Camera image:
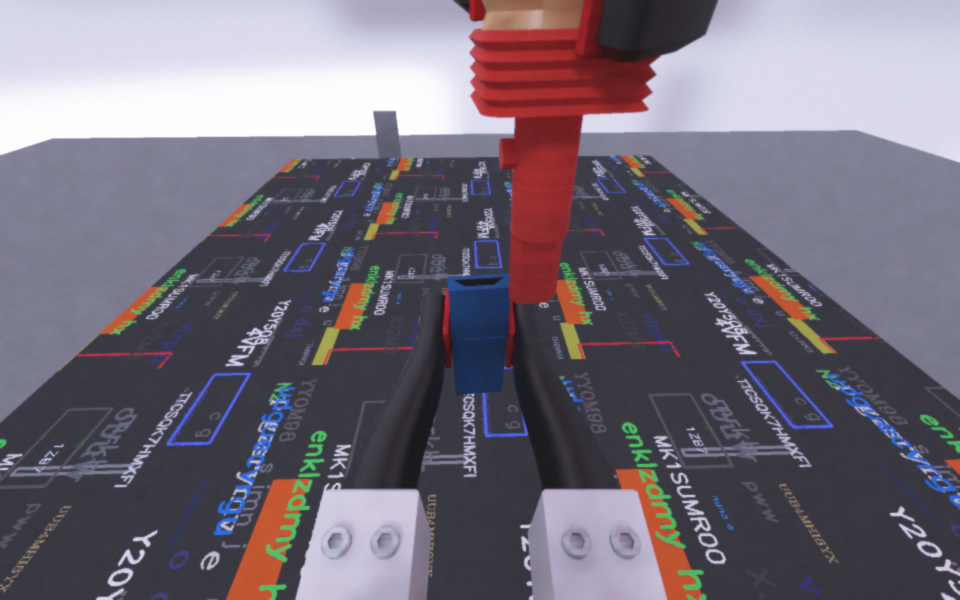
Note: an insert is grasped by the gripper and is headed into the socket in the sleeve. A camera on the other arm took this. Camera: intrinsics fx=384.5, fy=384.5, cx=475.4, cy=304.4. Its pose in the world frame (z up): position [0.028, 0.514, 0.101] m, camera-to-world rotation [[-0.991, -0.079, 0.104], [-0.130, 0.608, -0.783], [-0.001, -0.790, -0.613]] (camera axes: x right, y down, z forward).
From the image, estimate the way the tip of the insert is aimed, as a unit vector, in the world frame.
[-0.02, 0.02, -1.00]
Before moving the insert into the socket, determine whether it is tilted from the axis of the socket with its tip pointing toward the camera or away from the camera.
Toward
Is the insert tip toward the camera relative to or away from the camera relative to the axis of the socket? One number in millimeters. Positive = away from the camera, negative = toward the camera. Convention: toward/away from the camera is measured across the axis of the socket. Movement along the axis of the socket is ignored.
-6
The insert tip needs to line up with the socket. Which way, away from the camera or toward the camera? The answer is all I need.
Away
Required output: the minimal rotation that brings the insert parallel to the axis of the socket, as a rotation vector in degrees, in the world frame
[-10, -3, 0]
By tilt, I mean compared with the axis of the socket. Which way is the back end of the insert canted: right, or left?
It's canted left.
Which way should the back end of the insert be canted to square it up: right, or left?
It should be canted right.
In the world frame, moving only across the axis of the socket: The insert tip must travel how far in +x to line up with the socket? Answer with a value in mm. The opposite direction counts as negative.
14
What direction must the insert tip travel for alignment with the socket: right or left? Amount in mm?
13 mm left
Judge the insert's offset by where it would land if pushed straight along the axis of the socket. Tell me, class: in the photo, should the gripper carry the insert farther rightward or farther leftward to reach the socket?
It should carry it farther leftward.
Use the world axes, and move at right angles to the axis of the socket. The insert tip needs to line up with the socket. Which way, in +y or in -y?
-y
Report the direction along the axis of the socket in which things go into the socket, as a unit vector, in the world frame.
[0.02, -0.16, -0.99]
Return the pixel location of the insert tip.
(532, 301)
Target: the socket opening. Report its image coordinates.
(479, 281)
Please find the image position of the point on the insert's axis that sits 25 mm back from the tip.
(541, 200)
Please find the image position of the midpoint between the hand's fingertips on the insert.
(559, 29)
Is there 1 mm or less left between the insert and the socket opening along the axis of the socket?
Yes
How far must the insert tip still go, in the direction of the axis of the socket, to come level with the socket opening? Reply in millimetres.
1 mm
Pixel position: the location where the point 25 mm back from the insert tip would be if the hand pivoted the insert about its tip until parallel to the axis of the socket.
(547, 211)
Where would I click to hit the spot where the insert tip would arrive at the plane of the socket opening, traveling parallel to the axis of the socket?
(532, 303)
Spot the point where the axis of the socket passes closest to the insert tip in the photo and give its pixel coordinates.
(479, 279)
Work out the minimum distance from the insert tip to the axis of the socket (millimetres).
15
